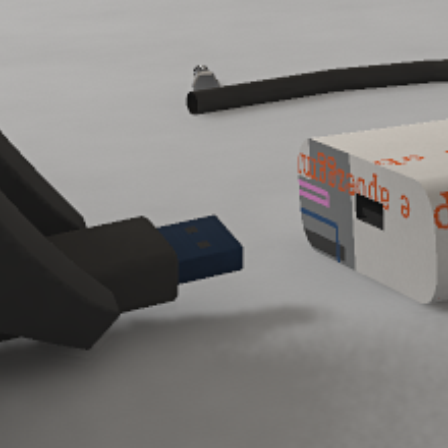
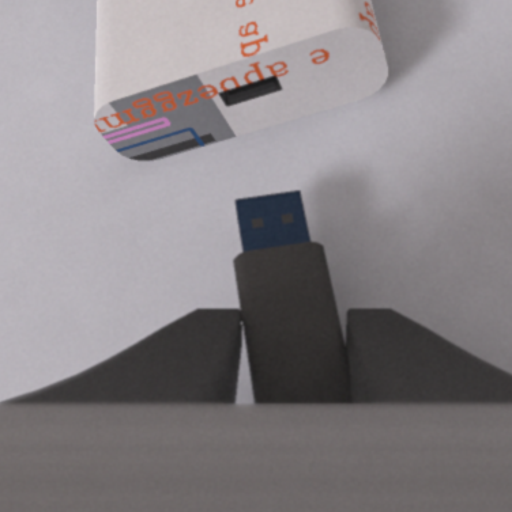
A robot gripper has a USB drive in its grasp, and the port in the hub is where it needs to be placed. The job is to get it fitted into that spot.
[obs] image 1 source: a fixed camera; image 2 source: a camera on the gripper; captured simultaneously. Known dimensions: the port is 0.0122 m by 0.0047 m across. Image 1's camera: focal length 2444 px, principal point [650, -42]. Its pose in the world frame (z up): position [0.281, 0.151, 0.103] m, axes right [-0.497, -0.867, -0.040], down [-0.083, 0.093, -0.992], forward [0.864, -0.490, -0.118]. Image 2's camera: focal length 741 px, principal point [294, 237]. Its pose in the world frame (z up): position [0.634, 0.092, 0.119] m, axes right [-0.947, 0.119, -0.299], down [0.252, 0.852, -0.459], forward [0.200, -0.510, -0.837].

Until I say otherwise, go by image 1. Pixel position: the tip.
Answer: [229, 241]
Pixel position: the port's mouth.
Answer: [369, 211]
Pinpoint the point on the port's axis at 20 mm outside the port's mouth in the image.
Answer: [259, 228]
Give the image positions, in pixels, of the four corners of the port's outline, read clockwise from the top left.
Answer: [354, 192], [383, 203], [384, 231], [356, 218]
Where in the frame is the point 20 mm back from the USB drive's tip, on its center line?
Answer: [114, 267]
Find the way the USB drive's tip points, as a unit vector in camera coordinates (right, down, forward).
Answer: [0.84, -0.15, 0.51]
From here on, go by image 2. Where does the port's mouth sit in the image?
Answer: [250, 91]
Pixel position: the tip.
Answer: [267, 200]
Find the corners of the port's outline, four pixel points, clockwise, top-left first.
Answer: [217, 92], [275, 74], [283, 89], [226, 107]
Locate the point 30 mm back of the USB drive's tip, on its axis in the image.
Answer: [296, 354]
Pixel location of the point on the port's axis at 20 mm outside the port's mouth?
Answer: [260, 172]
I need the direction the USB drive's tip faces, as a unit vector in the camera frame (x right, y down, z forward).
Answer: [-0.17, -0.87, 0.47]
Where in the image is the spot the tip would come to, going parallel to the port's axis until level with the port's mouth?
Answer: [254, 95]
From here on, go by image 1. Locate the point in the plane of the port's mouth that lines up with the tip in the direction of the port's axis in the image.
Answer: [370, 219]
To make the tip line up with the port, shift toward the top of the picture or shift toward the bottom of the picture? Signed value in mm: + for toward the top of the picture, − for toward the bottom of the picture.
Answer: 1.4
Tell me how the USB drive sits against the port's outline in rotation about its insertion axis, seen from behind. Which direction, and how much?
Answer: Clockwise, 17 degrees
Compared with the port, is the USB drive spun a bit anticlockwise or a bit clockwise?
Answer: clockwise
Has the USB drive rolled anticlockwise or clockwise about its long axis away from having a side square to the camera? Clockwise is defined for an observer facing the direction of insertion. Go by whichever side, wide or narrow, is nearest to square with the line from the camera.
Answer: Clockwise
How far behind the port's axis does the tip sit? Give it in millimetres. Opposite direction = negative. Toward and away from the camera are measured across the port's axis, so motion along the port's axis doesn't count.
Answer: -0.1
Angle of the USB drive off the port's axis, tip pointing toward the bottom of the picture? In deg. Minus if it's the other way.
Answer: -4
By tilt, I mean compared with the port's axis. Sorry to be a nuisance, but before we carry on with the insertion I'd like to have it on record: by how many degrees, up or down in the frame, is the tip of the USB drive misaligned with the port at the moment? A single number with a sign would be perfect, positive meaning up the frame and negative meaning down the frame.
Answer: +4°
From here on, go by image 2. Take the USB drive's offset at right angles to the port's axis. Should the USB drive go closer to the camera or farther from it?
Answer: Closer
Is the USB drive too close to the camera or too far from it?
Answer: Too far
